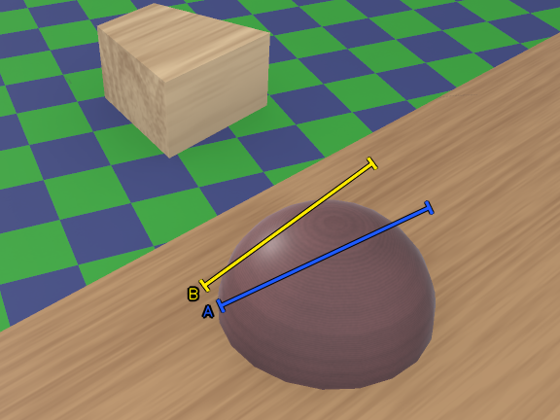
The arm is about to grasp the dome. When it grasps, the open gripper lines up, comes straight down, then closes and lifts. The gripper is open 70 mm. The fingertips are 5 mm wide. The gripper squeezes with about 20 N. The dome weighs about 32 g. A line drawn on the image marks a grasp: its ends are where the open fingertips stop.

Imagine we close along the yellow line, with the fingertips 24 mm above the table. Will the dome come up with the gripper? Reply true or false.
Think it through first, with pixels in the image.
Open fingertips: (204, 285) and (372, 163)
Way in: clear.
The fingers overlap it by 4 mm from their tips.
They meet a corner or a slope.
That's too steep for friction to hold.
Answer: false
